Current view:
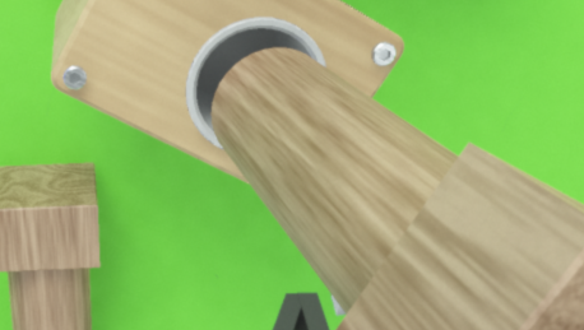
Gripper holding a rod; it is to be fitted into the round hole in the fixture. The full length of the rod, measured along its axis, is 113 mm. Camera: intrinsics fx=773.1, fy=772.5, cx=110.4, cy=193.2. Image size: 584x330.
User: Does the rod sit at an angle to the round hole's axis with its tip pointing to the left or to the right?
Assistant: Left
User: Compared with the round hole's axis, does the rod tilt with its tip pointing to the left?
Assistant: Yes
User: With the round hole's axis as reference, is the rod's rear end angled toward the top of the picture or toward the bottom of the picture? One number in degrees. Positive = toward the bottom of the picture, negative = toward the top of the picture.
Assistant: -1
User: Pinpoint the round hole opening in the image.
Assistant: (257, 89)
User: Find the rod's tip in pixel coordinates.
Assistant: (269, 106)
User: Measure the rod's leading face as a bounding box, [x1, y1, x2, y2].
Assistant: [217, 54, 320, 156]
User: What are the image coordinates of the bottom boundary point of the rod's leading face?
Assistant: (265, 156)
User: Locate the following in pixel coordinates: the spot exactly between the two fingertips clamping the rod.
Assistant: (478, 303)
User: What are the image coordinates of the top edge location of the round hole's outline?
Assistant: (262, 29)
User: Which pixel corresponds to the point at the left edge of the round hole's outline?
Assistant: (196, 90)
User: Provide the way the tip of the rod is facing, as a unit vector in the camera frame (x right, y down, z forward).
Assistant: [-0.13, -0.40, 0.91]
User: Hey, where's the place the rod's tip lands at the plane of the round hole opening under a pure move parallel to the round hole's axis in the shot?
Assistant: (257, 90)
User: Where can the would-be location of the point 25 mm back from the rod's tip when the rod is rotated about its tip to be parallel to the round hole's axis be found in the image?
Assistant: (297, 145)
